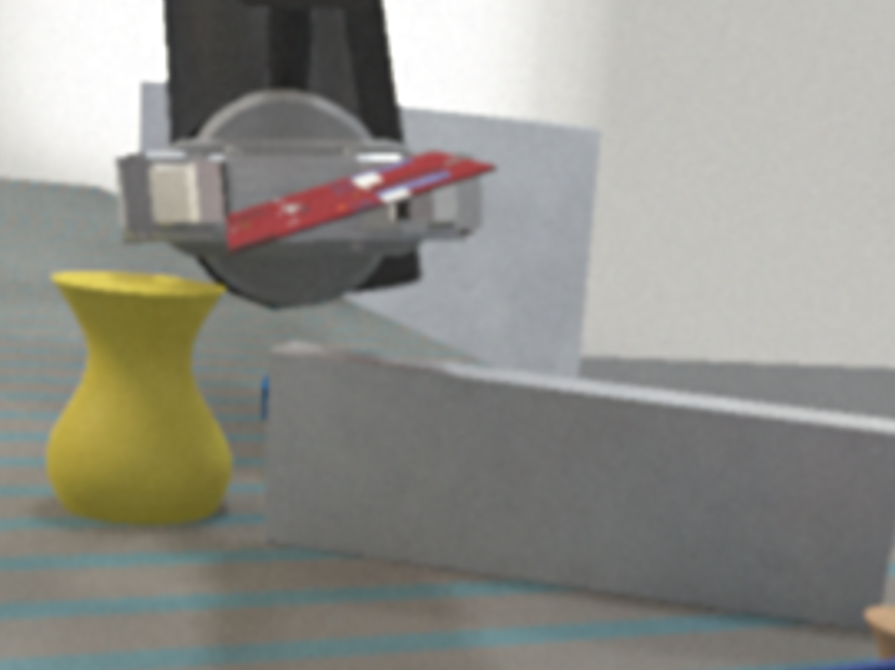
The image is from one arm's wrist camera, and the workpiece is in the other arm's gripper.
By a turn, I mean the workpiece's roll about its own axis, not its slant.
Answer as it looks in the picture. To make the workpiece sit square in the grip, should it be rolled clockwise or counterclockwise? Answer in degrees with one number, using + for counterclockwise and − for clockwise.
-17
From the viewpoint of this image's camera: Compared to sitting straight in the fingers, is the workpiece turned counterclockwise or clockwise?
counterclockwise
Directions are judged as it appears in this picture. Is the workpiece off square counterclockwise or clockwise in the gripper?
counterclockwise
